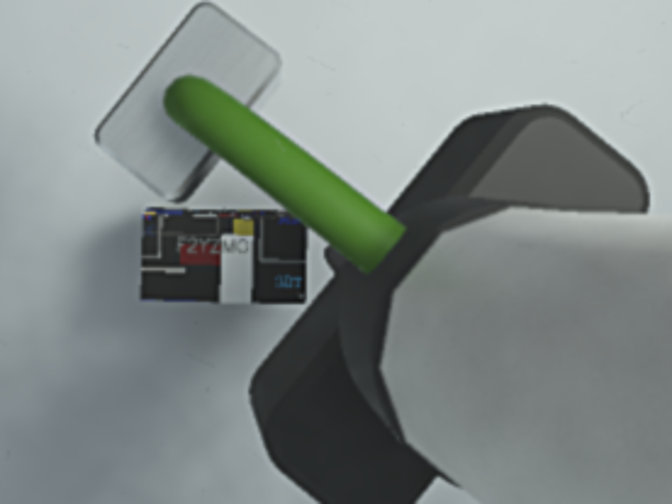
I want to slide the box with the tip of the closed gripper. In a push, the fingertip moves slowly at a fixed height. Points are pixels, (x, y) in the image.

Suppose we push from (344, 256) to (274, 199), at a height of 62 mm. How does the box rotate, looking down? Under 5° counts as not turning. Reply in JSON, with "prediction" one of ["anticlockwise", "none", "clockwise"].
{"prediction": "anticlockwise"}
